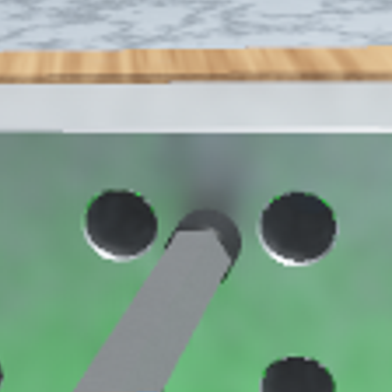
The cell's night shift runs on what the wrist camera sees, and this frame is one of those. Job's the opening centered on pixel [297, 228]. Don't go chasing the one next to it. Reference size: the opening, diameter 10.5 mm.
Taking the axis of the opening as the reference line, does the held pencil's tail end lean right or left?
left
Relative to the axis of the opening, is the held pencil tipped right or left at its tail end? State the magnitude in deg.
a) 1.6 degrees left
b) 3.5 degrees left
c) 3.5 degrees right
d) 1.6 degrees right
b
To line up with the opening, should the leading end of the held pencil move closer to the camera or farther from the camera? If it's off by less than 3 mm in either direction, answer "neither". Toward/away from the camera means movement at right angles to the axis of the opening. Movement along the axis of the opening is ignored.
closer
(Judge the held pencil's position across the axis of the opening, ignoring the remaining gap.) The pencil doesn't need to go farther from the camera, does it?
No, it doesn't.
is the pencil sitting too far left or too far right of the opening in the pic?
too far left
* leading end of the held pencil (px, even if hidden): [209, 238]
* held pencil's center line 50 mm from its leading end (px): [122, 385]
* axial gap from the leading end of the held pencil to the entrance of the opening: 2.9 mm
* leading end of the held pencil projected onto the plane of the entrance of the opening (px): [211, 231]
